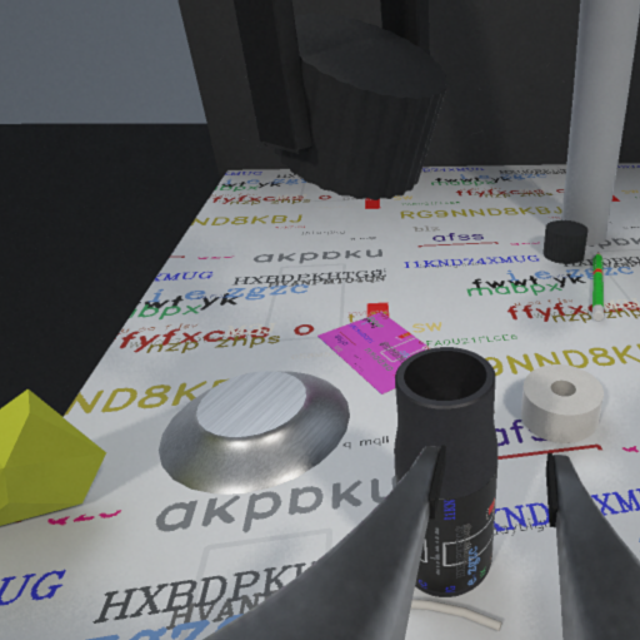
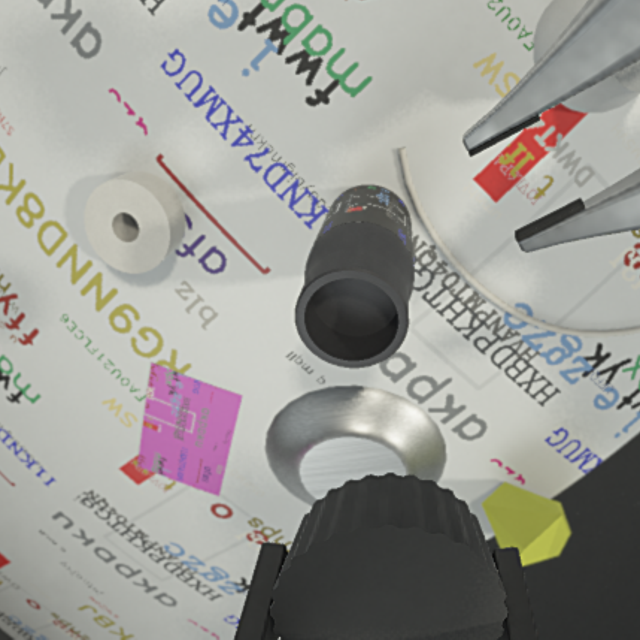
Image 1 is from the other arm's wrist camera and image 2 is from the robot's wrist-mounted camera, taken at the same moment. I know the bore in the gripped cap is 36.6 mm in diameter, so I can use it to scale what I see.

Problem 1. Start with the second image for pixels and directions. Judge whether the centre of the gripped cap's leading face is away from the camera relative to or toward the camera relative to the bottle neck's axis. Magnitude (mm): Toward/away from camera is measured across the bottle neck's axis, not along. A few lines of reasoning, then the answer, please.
The second image: leading end at (390, 553), bottle neck at (351, 321)
The first image: leading end at (349, 155), bottle neck at (445, 374)
Let g be the gap along the axis, d the offset away from the second image's camera, and s the offset to the right in the second image
s ≈ 15.2 mm
In the second image it looks 51.1 mm out along the axis: 0.45 g + 0.89 d - 0.08 s = 51.1
In the first image it looks 61.2 mm out along the axis: 0.8 g + 0.4 d - 0.45 s = 61.2
Solving: g = 74.5 mm, d = 21.1 mm
Answer: 21.1 mm away
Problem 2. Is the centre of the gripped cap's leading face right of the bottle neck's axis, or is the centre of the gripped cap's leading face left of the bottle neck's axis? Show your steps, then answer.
Leading end at (390, 553), bottle neck at (351, 321)
Gap along the axis ≈ 74.7 mm
Pushed straight on, it lands at (394, 381)
Its miss has a component of 48.8 px right
Scale that way ≈ 3.2 px/mm
Offset = 48.8 / 3.2 = 15.2 mm
Answer: right
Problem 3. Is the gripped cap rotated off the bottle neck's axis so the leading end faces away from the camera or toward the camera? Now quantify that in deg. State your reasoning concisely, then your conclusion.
If it were straight, the gripped cap would be seen about 49° from end-on
It's seen about 27° from end-on
Its tail end leans 49 - 27 = 22° toward the camera, so its leading end points away from the camera
Answer: 22° away
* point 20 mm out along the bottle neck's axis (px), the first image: (445, 326)
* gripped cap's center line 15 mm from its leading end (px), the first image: (359, 104)
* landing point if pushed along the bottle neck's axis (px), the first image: (371, 370)
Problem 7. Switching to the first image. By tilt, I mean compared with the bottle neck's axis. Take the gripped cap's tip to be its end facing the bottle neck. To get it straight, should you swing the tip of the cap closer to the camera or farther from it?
closer
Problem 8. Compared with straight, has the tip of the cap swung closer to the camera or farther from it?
farther
